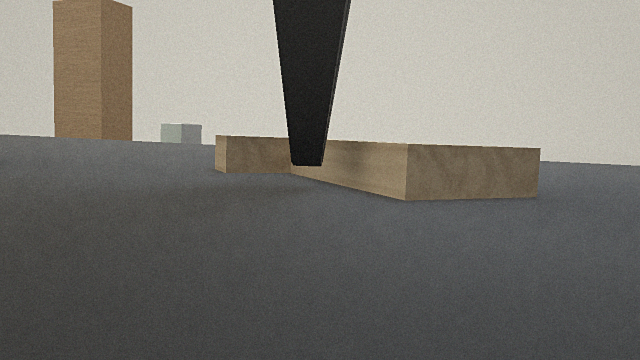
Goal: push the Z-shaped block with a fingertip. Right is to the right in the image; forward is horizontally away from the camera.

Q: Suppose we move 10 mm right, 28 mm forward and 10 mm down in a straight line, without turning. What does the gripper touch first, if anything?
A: The Z-shaped block
